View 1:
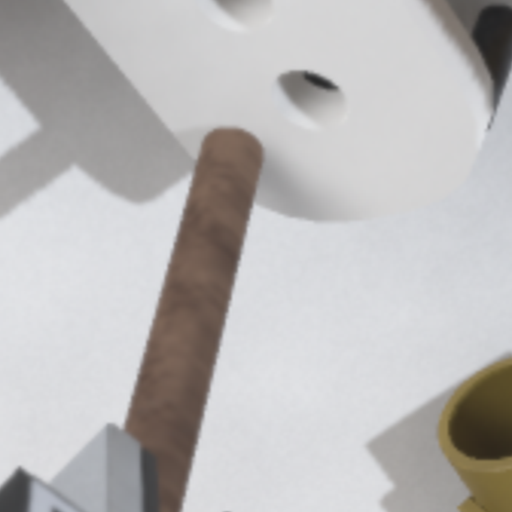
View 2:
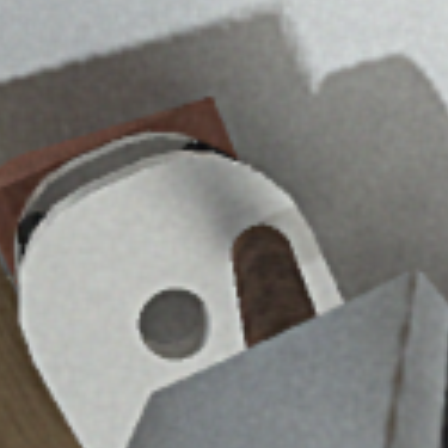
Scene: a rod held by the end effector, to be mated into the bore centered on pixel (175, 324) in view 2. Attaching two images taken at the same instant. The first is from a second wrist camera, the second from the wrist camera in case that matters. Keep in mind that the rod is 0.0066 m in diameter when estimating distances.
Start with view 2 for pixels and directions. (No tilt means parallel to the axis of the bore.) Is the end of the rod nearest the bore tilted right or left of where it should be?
right
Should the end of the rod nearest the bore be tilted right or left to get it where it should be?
left
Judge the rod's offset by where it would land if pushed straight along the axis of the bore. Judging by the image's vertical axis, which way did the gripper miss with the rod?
Up
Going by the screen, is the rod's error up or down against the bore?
The error is up on the screen.
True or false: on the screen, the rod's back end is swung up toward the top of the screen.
False
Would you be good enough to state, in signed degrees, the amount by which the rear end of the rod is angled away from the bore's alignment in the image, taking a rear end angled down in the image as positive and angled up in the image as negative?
+4°
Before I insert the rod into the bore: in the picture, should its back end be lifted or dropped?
Lifted
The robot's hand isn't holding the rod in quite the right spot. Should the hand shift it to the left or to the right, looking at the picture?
It should shift it to the left.
